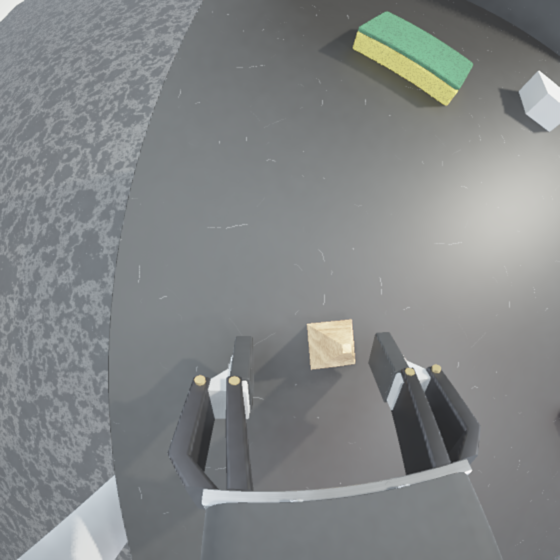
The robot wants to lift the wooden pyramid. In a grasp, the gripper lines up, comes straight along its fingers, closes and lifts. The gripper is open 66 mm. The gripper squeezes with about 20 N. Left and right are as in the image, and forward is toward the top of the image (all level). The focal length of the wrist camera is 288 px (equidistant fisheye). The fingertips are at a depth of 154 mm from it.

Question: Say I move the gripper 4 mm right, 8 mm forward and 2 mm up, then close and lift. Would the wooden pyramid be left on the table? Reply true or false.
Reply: false
